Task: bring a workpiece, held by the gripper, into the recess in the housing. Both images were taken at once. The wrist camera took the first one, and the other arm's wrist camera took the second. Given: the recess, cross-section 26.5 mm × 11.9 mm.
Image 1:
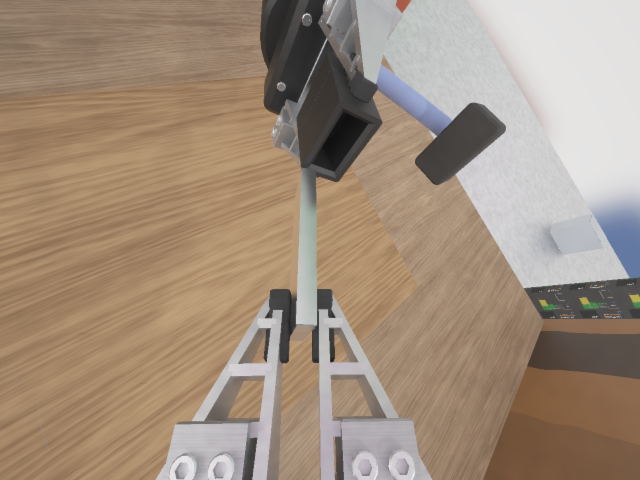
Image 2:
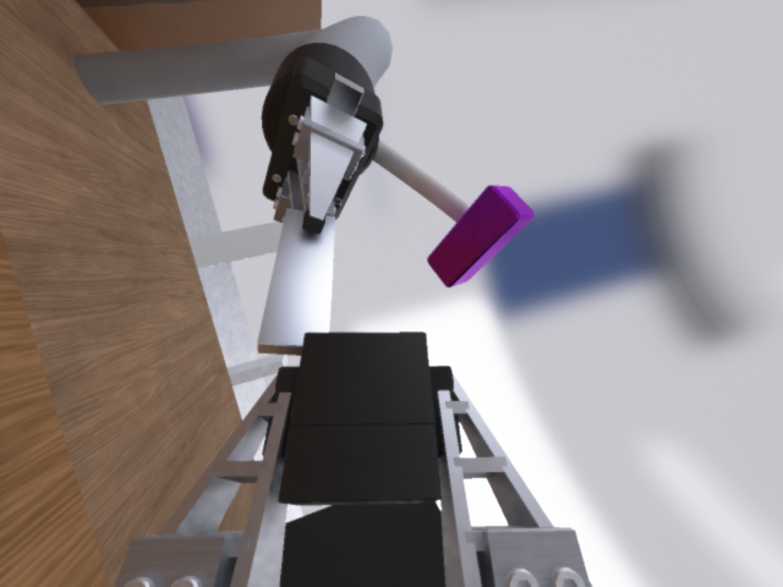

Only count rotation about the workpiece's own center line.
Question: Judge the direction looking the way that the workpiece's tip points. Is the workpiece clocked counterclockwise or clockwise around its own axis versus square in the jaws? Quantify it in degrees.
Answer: clockwise, 12 degrees
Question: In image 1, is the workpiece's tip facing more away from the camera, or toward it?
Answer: away
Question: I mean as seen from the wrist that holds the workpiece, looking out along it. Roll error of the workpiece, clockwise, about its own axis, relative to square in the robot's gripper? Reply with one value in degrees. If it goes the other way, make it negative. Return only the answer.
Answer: 12
